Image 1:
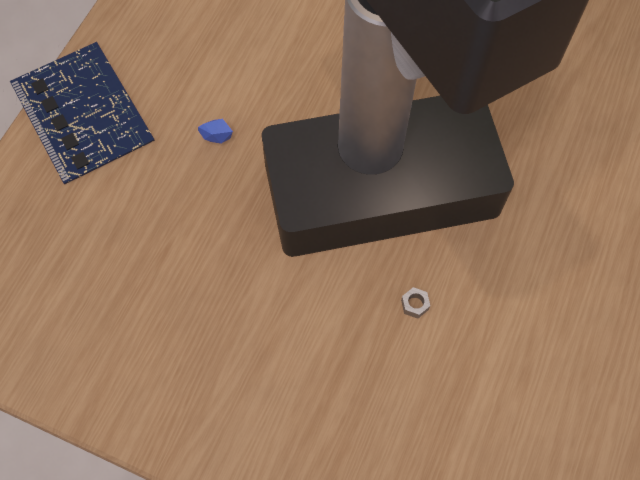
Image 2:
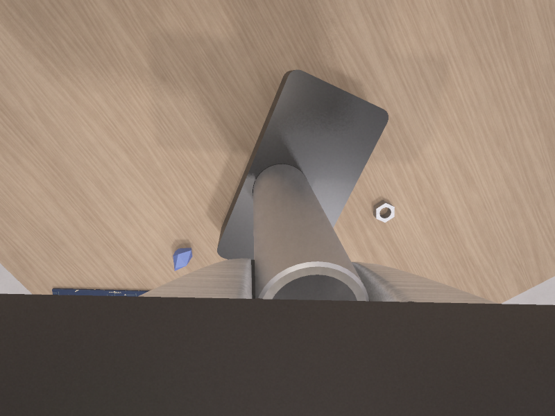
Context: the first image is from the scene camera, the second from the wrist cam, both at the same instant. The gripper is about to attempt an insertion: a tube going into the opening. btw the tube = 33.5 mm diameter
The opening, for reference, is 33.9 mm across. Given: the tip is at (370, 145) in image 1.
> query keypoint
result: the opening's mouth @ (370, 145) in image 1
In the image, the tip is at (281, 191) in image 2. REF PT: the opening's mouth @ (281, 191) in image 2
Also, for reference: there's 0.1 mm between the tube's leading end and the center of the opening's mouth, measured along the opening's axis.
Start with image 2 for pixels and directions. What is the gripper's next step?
It's lined up and straight, so push it straight in.
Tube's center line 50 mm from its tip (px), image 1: (377, 90)
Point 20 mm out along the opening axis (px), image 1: (373, 124)
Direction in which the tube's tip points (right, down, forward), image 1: [0.00, 0.40, 0.92]
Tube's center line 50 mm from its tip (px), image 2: (289, 224)
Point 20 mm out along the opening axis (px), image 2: (284, 202)
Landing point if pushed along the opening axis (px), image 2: (281, 191)
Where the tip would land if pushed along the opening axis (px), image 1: (370, 145)
